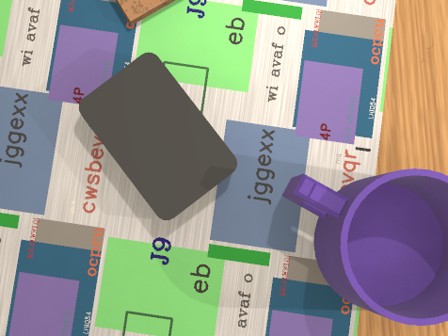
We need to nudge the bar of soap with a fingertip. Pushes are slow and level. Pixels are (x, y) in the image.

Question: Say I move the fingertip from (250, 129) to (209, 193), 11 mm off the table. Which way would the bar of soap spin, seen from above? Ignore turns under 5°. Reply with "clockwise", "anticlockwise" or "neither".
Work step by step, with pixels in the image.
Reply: In the image, it goes mostly down.
The center of mass is at (157, 137).
The push's line passes right of the center of mass.
Pushing down, right of the center of mass, turns it clockwise.
Answer: clockwise
